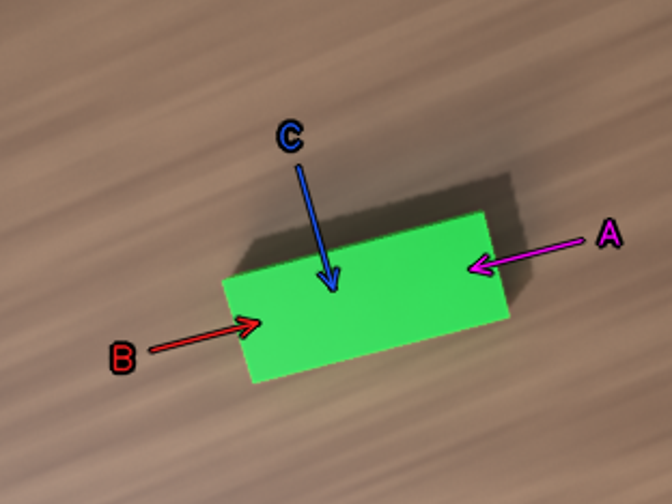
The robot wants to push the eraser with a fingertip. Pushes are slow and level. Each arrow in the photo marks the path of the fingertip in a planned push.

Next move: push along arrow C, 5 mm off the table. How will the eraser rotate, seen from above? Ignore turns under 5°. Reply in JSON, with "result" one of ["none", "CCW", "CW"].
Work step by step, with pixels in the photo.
The push goes from [298, 166] to [333, 288].
In the photo, it goes mostly down.
The center of mass is at [368, 295].
The push's line passes left of the center of mass.
Pushing down, left of the center of mass, turns it counterclockwise.
Answer: {"result": "CCW"}
